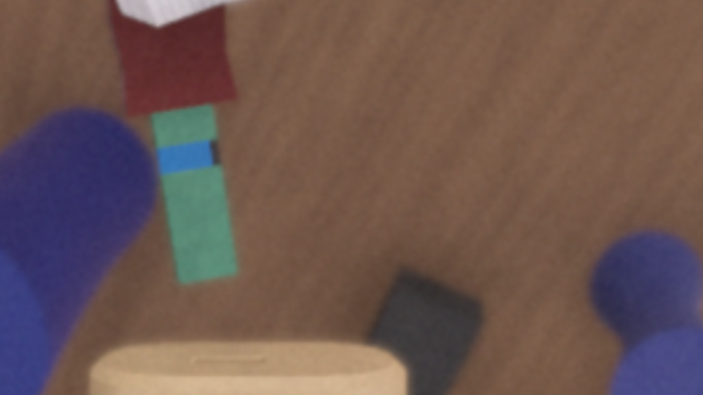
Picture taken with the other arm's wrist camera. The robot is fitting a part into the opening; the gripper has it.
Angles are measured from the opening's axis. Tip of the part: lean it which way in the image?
Left
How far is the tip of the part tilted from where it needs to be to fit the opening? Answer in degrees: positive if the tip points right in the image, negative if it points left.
+8°
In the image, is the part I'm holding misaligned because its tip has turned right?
Yes
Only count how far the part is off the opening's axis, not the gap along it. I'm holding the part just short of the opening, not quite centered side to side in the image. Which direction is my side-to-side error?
Leftward.
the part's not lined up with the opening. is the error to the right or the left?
to the left
